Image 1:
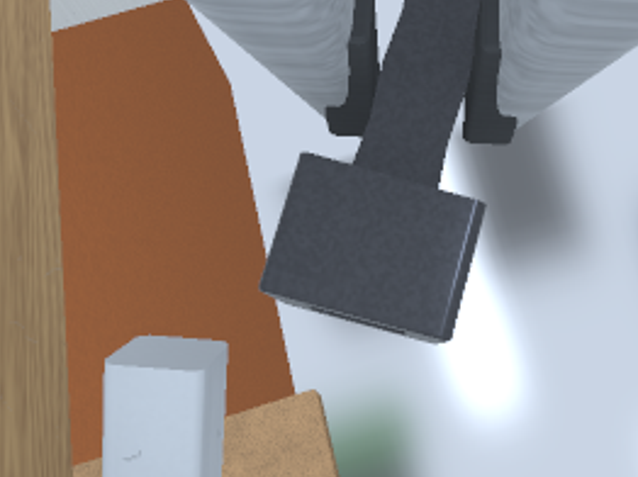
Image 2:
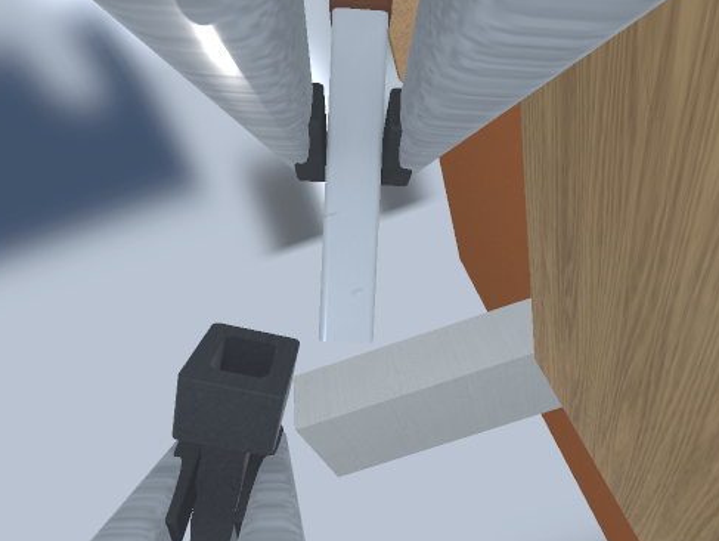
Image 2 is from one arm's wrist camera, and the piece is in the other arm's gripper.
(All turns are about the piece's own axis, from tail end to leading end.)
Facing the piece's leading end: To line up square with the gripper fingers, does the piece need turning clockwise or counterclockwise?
counterclockwise
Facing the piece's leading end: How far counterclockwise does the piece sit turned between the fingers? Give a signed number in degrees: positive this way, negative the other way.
-2
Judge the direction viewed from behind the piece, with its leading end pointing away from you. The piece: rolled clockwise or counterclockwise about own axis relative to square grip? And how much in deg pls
2° counterclockwise
